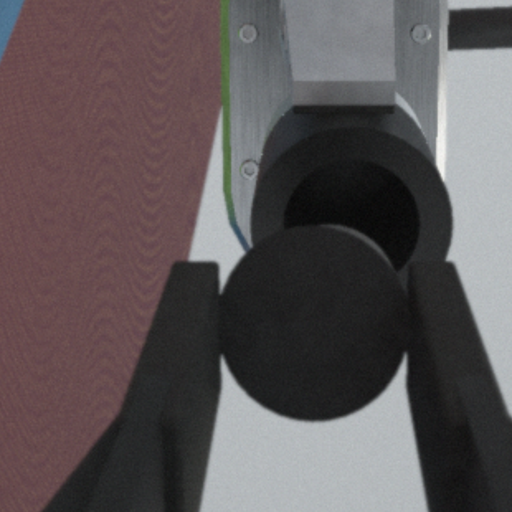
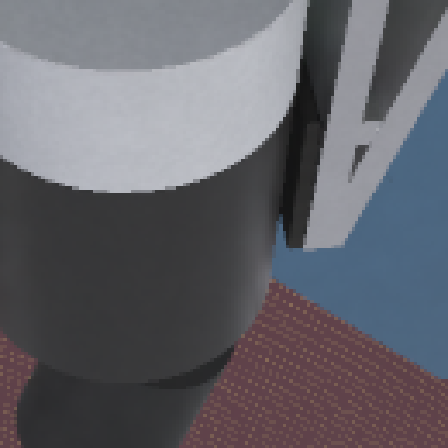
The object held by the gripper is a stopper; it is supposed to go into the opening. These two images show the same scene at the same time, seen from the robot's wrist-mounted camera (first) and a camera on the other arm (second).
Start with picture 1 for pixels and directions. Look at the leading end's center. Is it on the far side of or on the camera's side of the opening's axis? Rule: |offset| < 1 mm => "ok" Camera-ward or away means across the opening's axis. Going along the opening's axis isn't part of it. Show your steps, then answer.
Picture 1: leading end at [328, 295], opening at [351, 225]
Picture 2: leading end at [158, 316], opening at [124, 259]
Let g be the gap along the axis, d the offset away from picture 1's camera, and s the offset to the right in picture 1
s ≈ -4.3 mm
In picture 1 it looks 9.5 mm out along the axis: 0.32 g + 0.95 d + 0.04 s = 9.5
In picture 2 it looks 7.0 mm out along the axis: 0.61 g - 0.03 d + 0.79 s = 7.0
Solving: g = 17.3 mm, d = 4.4 mm
Answer: far side

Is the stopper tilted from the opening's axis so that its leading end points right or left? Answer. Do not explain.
right

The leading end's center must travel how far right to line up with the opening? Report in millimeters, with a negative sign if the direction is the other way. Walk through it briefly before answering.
Leading end at [328, 295], opening at [351, 225]
Gap along the axis ≈ 17.3 mm
Pushed straight in, it lands at [326, 253]
Its miss has a component of 26.9 px left
Scale that way ≈ 6.28 px/mm
Offset = 26.9 / 6.28 = 4.3 mm
Answer: +4.3

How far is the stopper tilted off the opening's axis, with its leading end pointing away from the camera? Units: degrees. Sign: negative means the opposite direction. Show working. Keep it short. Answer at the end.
Leading end at [328, 295]
20 mm back along its center line: [318, 312]
If it were straight, that would be at [330, 356]
The difference has a component of 41.1 px towards the camera
At about 7.44 px/mm, that's 41.1 / 7.44 = 5.5 mm
Its tail end leans asin(5.5 / 20) = 16° that way, so its leading end points away from the camera
Answer: +16
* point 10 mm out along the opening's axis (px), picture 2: [124, 312]
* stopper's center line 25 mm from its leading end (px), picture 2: [104, 411]
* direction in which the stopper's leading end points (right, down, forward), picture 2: [0.26, -0.53, -0.81]
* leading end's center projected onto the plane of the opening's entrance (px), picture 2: [161, 228]

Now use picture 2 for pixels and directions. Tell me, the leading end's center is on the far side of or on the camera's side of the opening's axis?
far side
